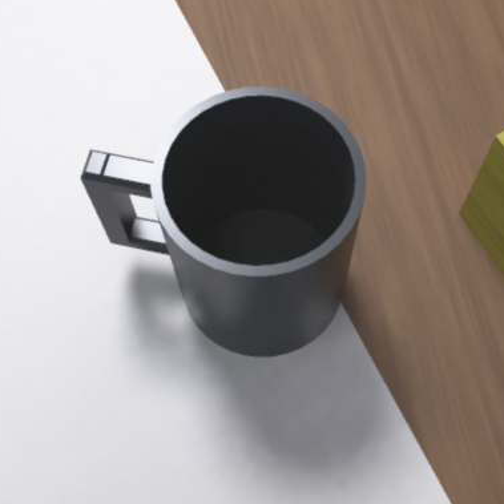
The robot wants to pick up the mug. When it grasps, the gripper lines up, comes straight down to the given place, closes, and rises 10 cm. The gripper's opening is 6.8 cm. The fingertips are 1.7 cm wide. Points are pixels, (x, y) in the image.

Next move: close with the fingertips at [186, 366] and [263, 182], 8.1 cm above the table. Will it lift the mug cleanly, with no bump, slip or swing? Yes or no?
Yes
